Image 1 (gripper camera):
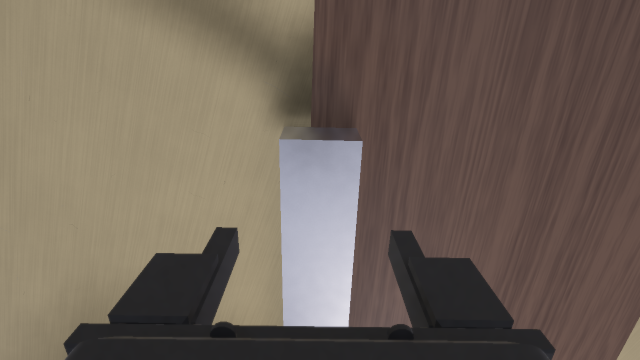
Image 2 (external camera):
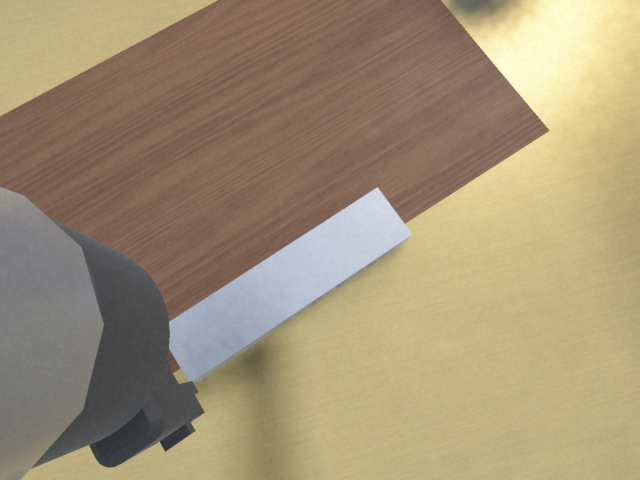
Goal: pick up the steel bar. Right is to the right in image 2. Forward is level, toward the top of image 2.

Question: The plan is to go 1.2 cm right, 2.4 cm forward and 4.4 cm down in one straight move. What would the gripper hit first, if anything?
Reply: Nothing
